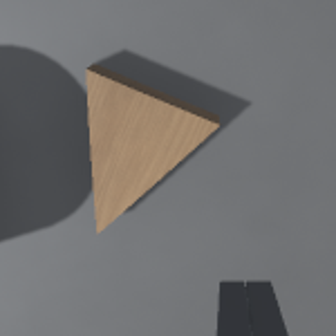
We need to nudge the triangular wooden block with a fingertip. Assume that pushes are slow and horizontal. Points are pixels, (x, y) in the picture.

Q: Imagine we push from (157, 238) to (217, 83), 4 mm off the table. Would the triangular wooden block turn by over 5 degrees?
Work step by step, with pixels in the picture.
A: In the picture, it goes mostly up.
The center of mass is at (135, 140).
The push's line passes right of the center of mass.
Pushing up, right of the center of mass, turns it counterclockwise.
Answer: Yes.
